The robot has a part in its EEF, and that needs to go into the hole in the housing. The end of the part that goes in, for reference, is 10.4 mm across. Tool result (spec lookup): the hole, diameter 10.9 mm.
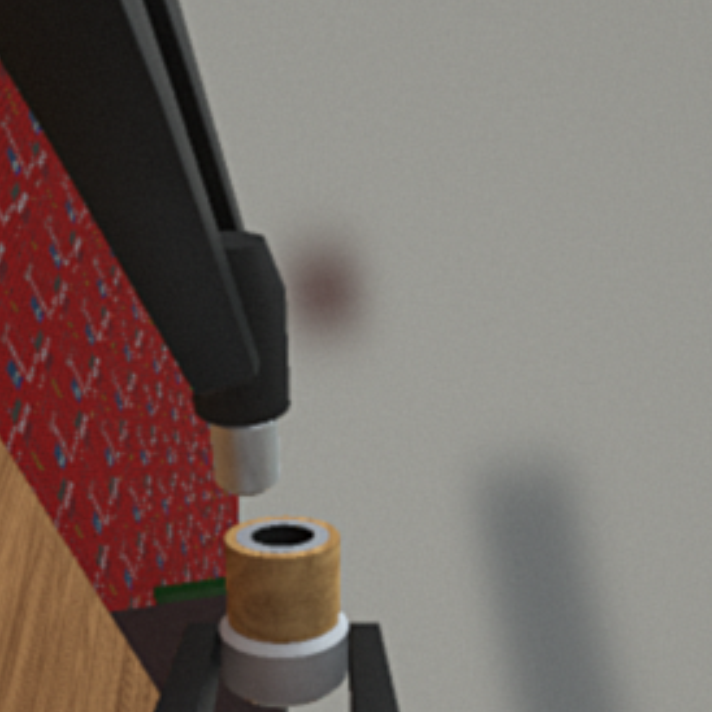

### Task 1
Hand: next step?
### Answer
Swing the part's rear end 15.3° farther from the camera, pivoting on its tip. Move the part 5 mm right and 3 mm farther from the camera. Then guide it straight in.
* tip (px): (248, 484)
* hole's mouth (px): (282, 535)
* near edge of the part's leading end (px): (248, 496)
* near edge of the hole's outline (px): (283, 547)
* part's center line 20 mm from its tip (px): (239, 368)
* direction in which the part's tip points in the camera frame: [0.01, 0.85, 0.52]
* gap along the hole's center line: 10 mm
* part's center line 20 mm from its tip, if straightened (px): (244, 358)
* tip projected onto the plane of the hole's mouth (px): (250, 542)
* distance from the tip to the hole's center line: 6 mm
